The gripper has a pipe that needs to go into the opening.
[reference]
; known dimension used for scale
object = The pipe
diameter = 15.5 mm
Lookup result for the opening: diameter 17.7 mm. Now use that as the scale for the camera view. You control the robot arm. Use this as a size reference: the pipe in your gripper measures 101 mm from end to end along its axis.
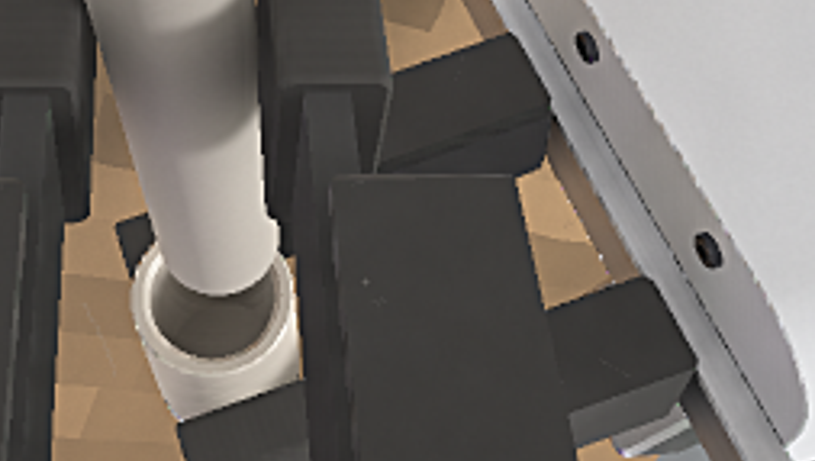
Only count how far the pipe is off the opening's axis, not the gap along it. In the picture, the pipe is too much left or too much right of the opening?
Too much right
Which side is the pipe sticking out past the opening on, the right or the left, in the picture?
right
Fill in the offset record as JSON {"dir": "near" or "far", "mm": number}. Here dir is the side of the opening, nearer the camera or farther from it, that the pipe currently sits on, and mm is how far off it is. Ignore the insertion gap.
{"dir": "far", "mm": 0.9}
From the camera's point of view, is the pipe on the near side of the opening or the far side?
The far side.
